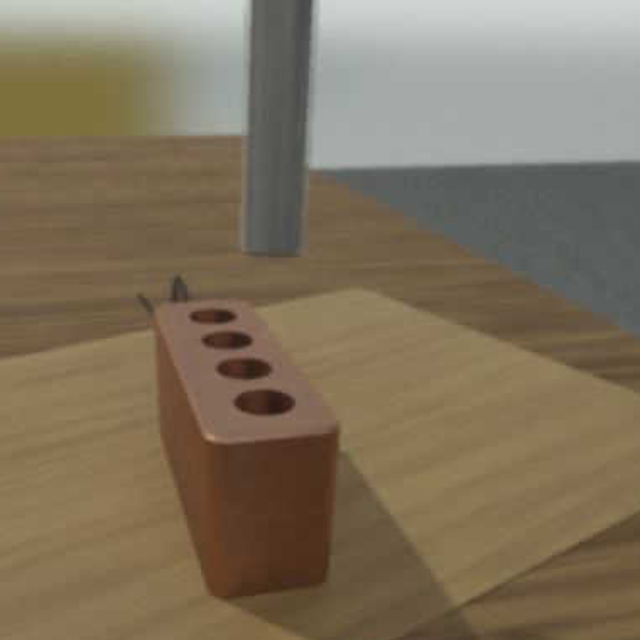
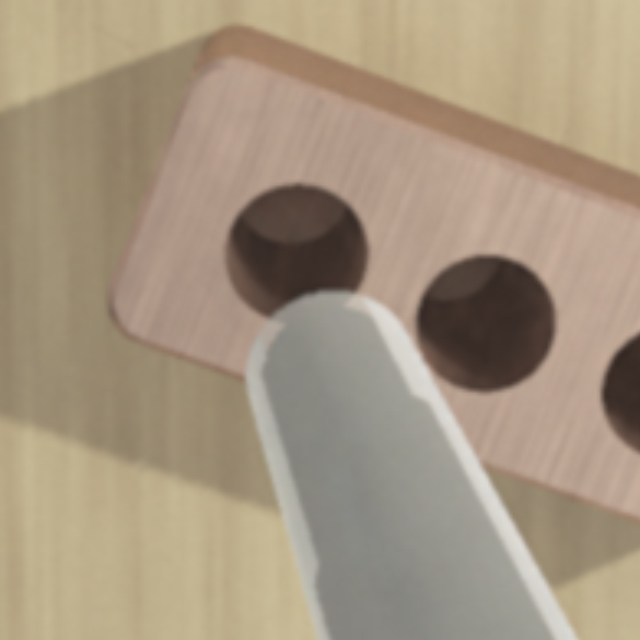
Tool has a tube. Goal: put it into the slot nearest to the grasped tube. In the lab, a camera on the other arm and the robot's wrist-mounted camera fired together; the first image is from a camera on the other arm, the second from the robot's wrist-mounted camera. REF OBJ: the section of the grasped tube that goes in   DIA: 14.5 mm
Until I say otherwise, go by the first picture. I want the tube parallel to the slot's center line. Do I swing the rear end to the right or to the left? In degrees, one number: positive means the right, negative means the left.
-1
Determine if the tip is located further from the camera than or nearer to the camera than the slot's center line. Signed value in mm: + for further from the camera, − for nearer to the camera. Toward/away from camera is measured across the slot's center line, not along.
3.4
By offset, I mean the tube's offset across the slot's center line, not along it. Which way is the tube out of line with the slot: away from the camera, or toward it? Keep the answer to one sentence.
It is out of line away from the camera.
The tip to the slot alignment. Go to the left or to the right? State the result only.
Left
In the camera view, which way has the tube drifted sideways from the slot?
To the right
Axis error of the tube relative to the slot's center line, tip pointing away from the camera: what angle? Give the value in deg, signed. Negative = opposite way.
-8
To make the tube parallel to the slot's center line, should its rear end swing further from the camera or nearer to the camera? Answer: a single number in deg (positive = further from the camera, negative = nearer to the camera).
-8
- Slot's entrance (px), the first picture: (264, 402)
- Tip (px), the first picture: (272, 254)
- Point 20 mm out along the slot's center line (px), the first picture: (266, 321)
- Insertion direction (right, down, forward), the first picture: [-0.02, 0.85, 0.52]
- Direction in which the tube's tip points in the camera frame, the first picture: [-0.03, 0.92, 0.39]
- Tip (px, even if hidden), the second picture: (329, 367)
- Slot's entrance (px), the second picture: (297, 254)
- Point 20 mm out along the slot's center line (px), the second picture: (300, 298)
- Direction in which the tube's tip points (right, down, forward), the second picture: [-0.18, -0.21, 0.96]
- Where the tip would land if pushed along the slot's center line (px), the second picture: (318, 280)
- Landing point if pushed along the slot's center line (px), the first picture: (268, 396)
